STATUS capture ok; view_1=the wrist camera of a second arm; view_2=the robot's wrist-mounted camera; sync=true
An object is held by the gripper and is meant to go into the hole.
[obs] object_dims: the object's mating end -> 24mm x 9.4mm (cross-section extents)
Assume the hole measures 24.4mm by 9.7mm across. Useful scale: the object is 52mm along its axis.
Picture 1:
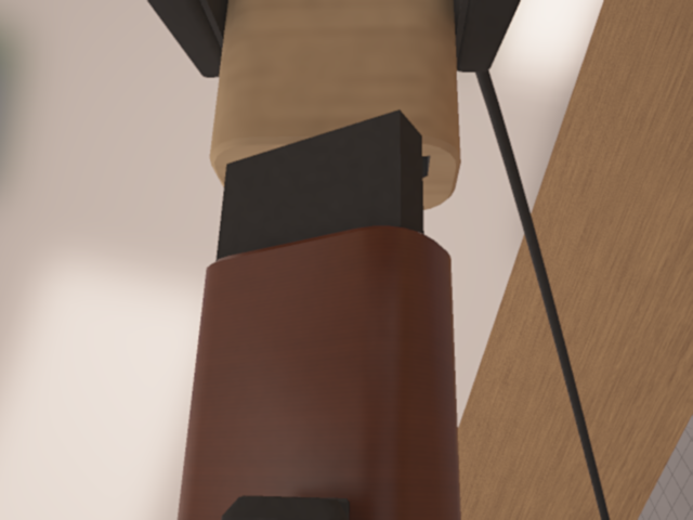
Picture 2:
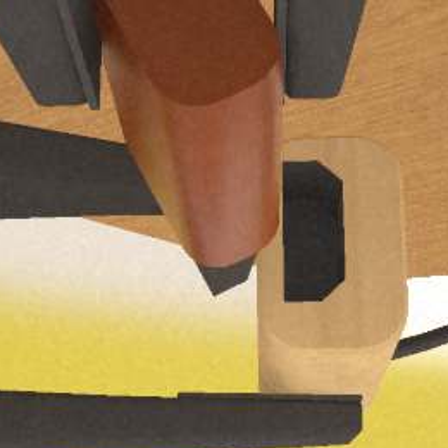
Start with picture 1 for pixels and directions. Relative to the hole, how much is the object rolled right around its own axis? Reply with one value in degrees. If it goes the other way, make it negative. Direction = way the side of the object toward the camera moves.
-27.0
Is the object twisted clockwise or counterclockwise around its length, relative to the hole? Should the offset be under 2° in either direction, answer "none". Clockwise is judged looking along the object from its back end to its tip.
counterclockwise
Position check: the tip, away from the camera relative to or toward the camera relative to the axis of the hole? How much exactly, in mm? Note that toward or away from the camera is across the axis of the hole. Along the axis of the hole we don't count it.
toward, 16.6 mm
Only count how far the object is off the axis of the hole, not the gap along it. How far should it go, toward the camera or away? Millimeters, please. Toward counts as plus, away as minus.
-16.6 mm
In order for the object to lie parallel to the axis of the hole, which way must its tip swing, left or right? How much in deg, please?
0.0°
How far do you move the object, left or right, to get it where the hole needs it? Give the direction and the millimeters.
2.7 mm right
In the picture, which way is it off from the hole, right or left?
left
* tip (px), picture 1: [327, 155]
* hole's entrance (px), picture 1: [347, 173]
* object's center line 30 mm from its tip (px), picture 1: [317, 408]
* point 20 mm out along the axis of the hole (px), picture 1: [343, 300]
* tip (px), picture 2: [205, 219]
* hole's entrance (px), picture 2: [313, 229]
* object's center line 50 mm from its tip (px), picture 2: [176, 4]
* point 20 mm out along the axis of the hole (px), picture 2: [320, 168]
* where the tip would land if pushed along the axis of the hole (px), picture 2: [208, 238]
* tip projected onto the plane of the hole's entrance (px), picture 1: [329, 107]
